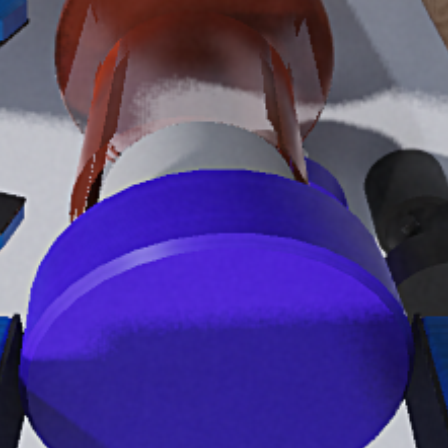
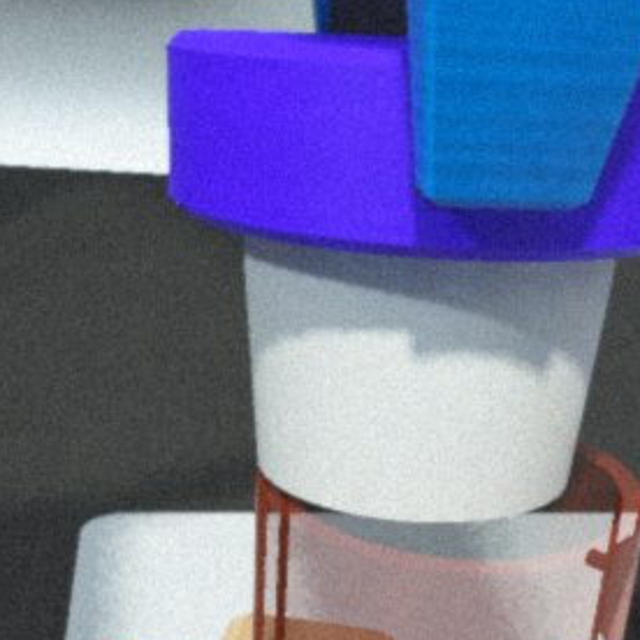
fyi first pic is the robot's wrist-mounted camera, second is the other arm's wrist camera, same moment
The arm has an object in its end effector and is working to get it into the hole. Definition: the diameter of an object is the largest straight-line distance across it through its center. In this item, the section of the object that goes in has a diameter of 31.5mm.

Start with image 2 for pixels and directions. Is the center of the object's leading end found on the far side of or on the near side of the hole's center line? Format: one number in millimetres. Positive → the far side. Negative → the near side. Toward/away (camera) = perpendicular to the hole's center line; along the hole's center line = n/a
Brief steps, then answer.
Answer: Image 2: leading end at [412, 462], hole at [451, 479]
Image 1: leading end at [199, 208], hole at [191, 223]
Let g be the gap along the axis, d the offset away from image 2's camera, and s the offset to the right in image 2
s ≈ -3.8 mm
In image 2 it looks 1.1 mm out along the axis: 0.91 g + 0.41 d + 0.01 s = 1.1
In image 1 it looks 1.1 mm across the axis (right is positive): 0.98 d - 0.21 s = 1.1
Solving: g = 1.1 mm, d = 0.3 mm
Answer: +0.3
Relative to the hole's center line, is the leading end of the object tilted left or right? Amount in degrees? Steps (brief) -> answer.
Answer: Leading end at [412, 462]
20 mm back along its center line: [428, 242]
If it were straight, that would be at [433, 245]
The difference has a component of 5.2 px left
At about 11.73 px/mm, that's 5.2 / 11.73 = 0.4 mm
Its back end leans asin(0.4 / 20) = 1° that way, so its leading end points right
Answer: 1° right
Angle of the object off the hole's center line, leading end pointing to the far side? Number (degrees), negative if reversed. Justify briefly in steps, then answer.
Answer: Leading end at [412, 462]
20 mm back along its center line: [428, 242]
If it were straight, that would be at [433, 245]
The difference has a component of 3.8 px to the far side
At about 2.86 px/mm, that's 3.8 / 2.86 = 1.3 mm
Its back end leans asin(1.3 / 20) = 4° that way, so its leading end points to the near side
Answer: -4
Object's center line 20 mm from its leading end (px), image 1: [209, 301]
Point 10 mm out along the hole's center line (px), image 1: [190, 267]
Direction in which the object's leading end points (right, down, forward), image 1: [-0.08, -0.65, 0.76]
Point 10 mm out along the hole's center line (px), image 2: [463, 376]
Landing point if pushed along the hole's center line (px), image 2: [411, 473]
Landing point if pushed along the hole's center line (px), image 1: [199, 204]
